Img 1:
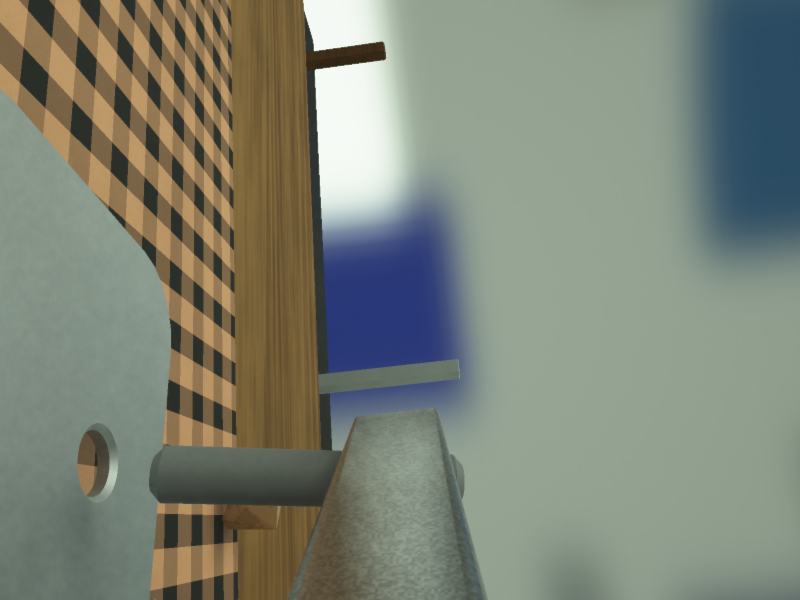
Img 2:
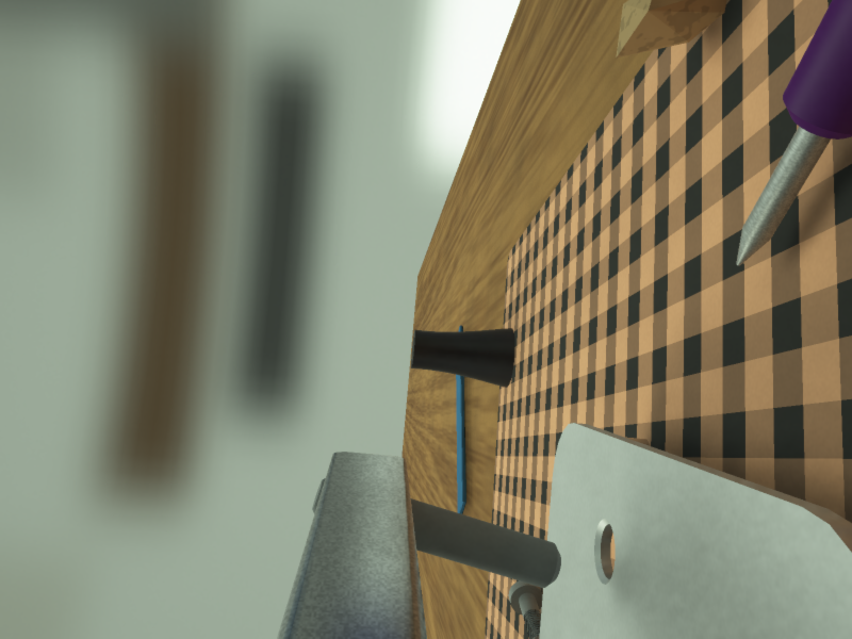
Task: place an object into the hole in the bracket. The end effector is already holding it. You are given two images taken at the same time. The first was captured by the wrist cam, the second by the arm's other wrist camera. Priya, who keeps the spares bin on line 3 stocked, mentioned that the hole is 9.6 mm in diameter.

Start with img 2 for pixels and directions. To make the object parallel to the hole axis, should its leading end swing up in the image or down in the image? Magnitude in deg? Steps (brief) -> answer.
Leading end at [554, 567]
30 mm back along its center line: [394, 518]
If it were straight, that would be at [385, 554]
The difference has a component of 37.1 px up in the image
At about 6.08 px/mm, that's 37.1 / 6.08 = 6.1 mm
Its tail end leans asin(6.1 / 30) = 12° that way, so its leading end points down in the image
=> 12° up
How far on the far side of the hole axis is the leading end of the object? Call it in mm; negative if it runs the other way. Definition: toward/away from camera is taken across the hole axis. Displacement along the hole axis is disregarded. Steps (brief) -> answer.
Img 2: leading end at [554, 567], hole at [604, 551]
Img 1: leading end at [153, 473], hole at [98, 462]
Let g be the gap along the axis, d the offset away from img 2's camera, and s the offset downward in img 2
s ≈ 3.3 mm
In img 2 it looks 8.5 mm out along the axis: 0.95 g + 0.32 d = 8.5
In img 1 it looks 2.3 mm across the axis (down is positive): -1.0 d - 0.02 s = 2.3
Solving: g = 9.7 mm, d = -2.4 mm
=> -2.4
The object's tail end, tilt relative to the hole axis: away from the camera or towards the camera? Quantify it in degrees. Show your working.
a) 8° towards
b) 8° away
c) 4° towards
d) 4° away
If it were straight, the object would be seen about 75° from end-on
It's seen about 67° from end-on
Its tail end leans 75 - 67 = 8° towards the camera, so its leading end points away from the camera
=> a
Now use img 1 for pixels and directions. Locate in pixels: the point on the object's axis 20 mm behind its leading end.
[298, 477]
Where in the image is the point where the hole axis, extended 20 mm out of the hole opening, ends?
[232, 448]
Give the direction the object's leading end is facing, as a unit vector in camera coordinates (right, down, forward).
[-0.99, -0.06, -0.11]
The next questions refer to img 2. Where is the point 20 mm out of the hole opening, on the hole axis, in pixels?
[495, 543]
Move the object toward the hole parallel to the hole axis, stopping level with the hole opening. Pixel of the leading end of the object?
[608, 571]
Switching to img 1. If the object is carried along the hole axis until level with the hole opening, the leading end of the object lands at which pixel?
[86, 480]
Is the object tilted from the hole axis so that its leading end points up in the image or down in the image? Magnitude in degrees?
8° up
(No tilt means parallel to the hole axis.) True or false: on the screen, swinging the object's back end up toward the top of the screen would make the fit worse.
False
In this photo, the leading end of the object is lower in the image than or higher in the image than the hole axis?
lower
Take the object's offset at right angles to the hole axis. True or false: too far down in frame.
True
